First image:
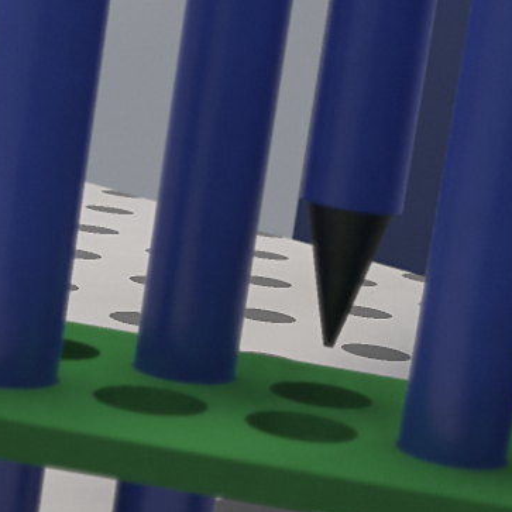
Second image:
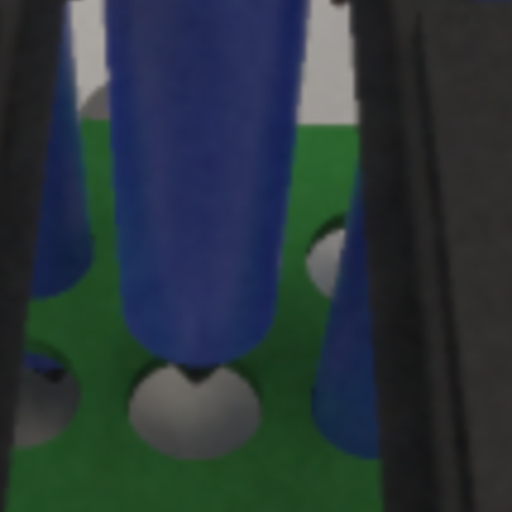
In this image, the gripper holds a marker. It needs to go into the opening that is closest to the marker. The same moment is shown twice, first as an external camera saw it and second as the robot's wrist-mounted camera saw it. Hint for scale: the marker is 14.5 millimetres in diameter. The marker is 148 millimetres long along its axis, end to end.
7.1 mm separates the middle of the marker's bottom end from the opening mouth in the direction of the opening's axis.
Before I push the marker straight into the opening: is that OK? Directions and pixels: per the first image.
Yes. It's lined up and straight, so push it straight in.
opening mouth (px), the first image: [321, 394]
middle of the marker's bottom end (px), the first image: [328, 346]
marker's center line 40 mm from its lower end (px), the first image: [372, 67]
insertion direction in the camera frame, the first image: [-0.17, 0.98, 0.13]
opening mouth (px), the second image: [195, 402]
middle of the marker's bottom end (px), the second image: [196, 379]
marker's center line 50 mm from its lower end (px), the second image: [203, 145]
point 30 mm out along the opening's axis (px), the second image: [197, 291]
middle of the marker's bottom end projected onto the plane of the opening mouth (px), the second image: [195, 402]
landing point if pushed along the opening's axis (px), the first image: [320, 394]
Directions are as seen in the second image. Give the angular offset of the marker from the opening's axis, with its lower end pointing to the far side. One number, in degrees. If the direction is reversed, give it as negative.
0
